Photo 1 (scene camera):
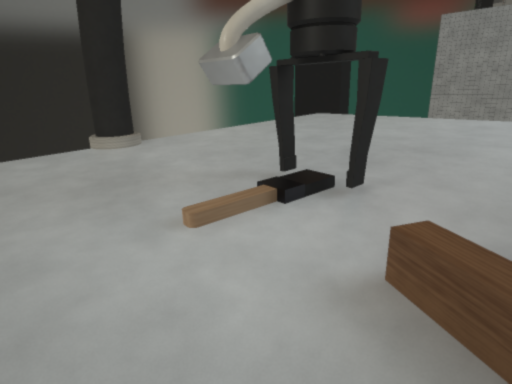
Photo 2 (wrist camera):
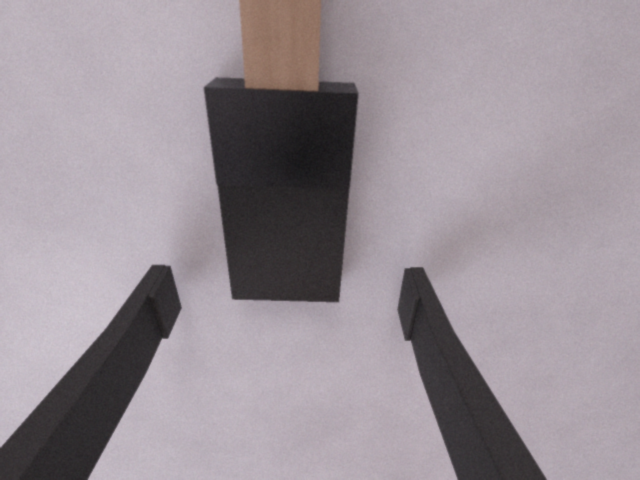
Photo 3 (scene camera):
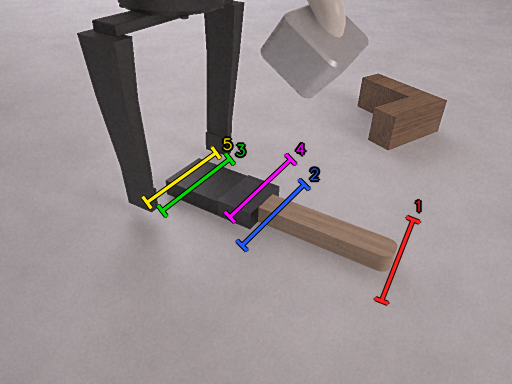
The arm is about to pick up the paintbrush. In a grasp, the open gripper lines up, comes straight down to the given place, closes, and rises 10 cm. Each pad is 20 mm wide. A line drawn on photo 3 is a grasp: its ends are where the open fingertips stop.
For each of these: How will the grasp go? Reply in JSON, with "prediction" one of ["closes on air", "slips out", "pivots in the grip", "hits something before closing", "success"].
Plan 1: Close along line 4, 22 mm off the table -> {"prediction": "closes on air"}
